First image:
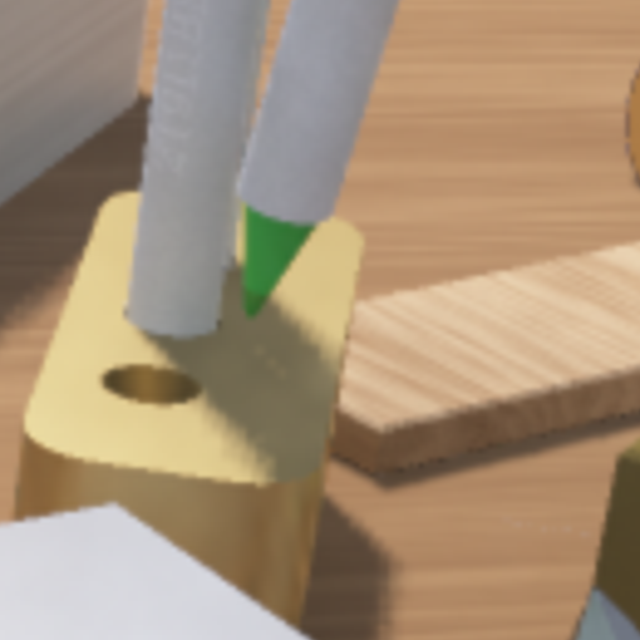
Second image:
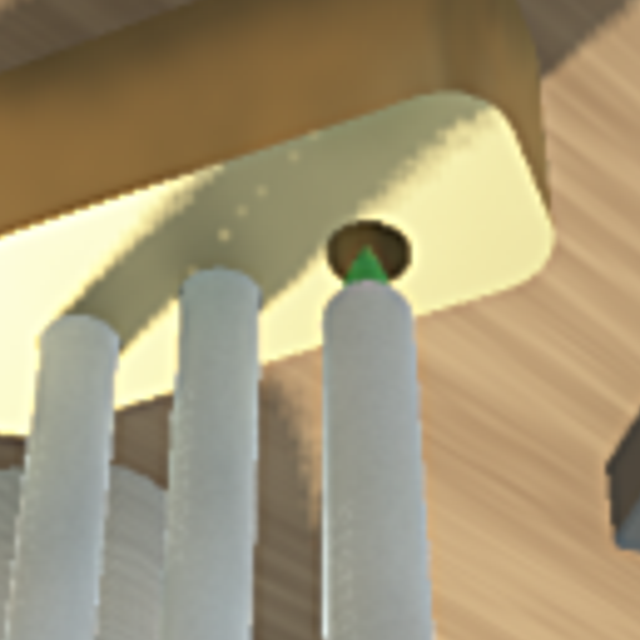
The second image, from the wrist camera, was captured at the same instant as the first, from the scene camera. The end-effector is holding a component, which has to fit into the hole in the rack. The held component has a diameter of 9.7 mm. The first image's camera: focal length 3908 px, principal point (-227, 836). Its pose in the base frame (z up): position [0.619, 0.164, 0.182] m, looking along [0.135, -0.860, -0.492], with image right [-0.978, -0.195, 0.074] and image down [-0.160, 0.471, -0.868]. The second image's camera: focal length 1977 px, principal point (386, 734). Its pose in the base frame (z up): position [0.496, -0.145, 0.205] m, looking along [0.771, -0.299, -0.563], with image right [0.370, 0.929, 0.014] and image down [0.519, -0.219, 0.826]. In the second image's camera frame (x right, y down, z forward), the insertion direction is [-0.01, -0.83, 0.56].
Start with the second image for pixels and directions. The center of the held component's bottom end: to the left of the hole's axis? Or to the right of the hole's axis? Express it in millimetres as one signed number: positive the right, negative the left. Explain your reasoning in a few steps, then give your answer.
Leading end at (365, 251), hole at (368, 254)
Gap along the axis ≈ 9.9 mm
Pushed straight in, it lands at (364, 189)
Its miss has a component of 3.5 px to the left
Scale that way ≈ 8.82 px/mm
Offset = 3.5 / 8.82 = 0.4 mm
So: -0.4
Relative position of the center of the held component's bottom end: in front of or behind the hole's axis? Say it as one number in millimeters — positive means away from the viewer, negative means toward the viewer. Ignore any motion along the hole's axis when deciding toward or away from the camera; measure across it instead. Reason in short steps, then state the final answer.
The second image: leading end at (365, 251), hole at (368, 254)
The first image: leading end at (249, 316), hole at (150, 384)
Let g be the gap along the axis, d the offset away from the second image's camera, and s the offset to the right in the second image
s ≈ -0.4 mm
In the second image it looks -0.3 mm out along the axis: 0.67 g + 0.74 d = -0.3
In the first image it looks 8.7 mm across the axis (right is positive): -0.9 d - 0.43 s = 8.7
Solving: g = 10.0 mm, d = -9.5 mm
So: -9.5
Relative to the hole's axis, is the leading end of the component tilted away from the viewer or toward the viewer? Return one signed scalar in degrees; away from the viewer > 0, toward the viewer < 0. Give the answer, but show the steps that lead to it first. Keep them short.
Leading end at (365, 251)
50 mm back along its center line: (376, 561)
If it were straight, that would be at (369, 619)
The difference has a component of 52.9 px toward the viewer
At about 6.76 px/mm, that's 52.9 / 6.76 = 7.8 mm
Its tail end leans asin(7.8 / 50) = 9° that way, so its leading end points away from the viewer
So: 9
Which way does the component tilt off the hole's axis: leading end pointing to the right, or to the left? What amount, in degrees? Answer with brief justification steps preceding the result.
Leading end at (365, 251)
50 mm back along its center line: (376, 561)
If it were straight, that would be at (369, 619)
The difference has a component of 7.4 px to the right
At about 10.77 px/mm, that's 7.4 / 10.77 = 0.7 mm
Its tail end leans asin(0.7 / 50) = 1° that way, so its leading end points to the left
So: Left, 1°
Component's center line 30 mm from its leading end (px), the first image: (334, 36)
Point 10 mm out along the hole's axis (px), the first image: (163, 291)
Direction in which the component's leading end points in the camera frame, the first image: [-0.20, 0.80, 0.57]
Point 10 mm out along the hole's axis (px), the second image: (369, 316)
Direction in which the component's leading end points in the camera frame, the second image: [-0.03, -0.73, 0.69]
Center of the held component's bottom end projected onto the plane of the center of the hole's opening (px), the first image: (236, 409)
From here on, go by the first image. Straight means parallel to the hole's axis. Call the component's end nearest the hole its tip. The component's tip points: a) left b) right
a
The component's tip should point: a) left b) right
b
